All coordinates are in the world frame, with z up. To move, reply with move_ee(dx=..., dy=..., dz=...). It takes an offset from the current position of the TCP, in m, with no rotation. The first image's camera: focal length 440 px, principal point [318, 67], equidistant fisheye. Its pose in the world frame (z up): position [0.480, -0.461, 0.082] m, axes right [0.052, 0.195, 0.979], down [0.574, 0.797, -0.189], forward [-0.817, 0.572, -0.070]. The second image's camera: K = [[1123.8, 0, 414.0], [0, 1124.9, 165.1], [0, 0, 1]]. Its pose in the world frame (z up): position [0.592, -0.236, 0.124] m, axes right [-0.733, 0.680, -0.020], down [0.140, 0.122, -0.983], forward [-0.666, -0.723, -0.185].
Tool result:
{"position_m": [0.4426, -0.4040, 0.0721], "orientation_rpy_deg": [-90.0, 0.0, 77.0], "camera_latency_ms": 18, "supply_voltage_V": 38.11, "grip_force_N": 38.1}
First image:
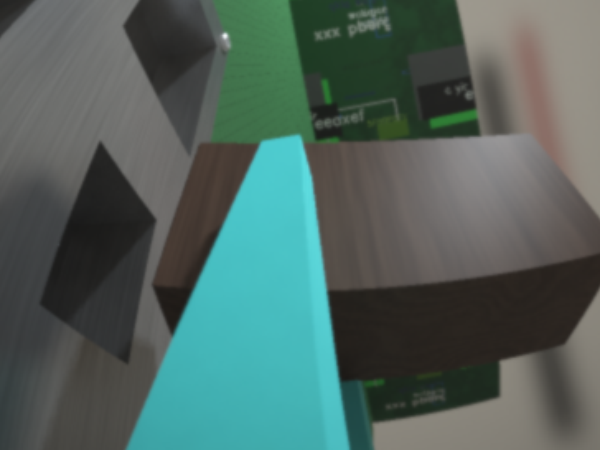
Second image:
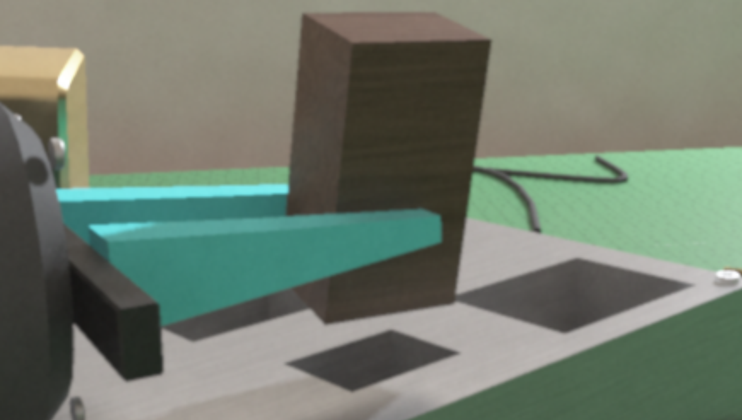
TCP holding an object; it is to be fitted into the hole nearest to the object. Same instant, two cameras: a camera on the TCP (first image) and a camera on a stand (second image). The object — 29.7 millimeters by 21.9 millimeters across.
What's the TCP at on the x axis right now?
0.4426 m
